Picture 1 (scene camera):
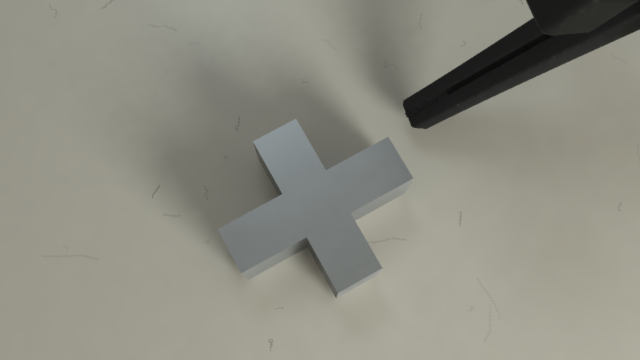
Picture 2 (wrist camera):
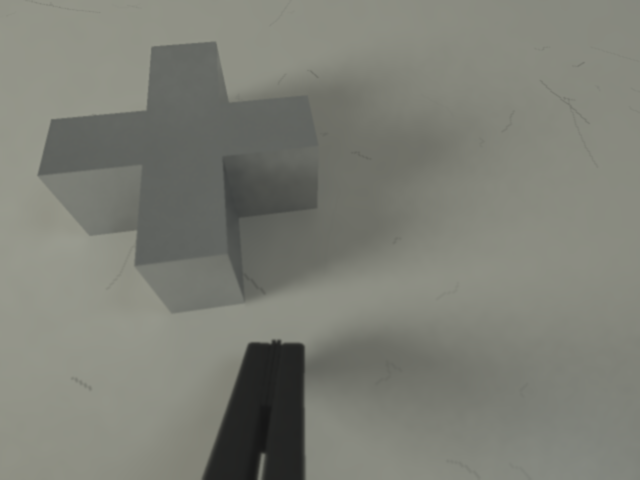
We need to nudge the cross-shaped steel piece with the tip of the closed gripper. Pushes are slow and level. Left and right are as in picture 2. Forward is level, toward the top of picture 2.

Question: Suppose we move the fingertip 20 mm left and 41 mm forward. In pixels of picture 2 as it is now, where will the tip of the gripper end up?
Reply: [224, 234]

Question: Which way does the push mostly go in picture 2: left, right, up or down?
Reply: up

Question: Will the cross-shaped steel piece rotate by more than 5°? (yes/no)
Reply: no

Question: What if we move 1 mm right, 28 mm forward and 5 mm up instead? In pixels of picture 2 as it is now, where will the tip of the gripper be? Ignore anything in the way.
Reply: [284, 262]
